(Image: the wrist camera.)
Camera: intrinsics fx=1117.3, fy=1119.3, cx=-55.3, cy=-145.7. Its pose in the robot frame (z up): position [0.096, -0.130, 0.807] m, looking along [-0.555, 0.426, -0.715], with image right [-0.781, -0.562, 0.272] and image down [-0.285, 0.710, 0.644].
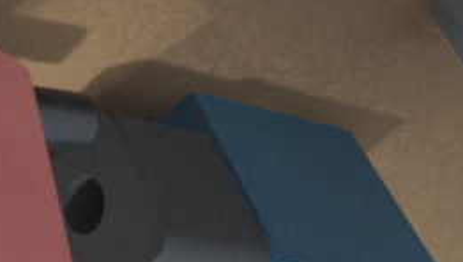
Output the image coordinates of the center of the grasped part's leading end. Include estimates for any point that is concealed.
(78, 121)
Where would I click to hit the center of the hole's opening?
(83, 204)
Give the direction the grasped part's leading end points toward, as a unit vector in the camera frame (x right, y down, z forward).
[0.83, 0.21, 0.51]
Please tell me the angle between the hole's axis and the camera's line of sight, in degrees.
45°
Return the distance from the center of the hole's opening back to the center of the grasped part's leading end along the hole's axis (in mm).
10.8 mm
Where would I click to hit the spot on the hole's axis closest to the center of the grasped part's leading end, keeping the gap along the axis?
(32, 196)
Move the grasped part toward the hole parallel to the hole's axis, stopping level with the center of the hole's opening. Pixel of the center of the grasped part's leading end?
(128, 132)
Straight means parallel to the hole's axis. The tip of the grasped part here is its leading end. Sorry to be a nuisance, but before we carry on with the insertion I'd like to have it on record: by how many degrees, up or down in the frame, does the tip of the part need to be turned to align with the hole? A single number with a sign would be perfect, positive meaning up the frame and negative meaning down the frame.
-4°
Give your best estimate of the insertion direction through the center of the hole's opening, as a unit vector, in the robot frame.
[-1.00, 0.00, 0.00]
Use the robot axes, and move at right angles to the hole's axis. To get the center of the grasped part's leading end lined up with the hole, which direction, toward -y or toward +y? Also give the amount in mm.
+y, 13.3 mm
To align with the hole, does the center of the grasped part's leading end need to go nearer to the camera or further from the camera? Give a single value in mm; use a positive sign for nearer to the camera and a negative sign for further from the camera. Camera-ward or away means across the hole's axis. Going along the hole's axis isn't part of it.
-7.4
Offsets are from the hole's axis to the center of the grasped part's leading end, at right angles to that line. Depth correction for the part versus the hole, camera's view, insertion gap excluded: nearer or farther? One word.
farther
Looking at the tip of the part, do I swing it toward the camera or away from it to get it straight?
Away
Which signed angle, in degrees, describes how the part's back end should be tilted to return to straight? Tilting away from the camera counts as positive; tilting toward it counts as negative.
-4°
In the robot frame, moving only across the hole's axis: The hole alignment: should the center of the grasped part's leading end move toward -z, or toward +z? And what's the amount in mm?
+z, 3.7 mm
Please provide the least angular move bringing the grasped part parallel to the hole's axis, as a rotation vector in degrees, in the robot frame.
[0, 0, -6]
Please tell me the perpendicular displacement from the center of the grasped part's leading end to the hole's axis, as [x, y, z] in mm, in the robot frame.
[0.0, 13.3, 3.7]
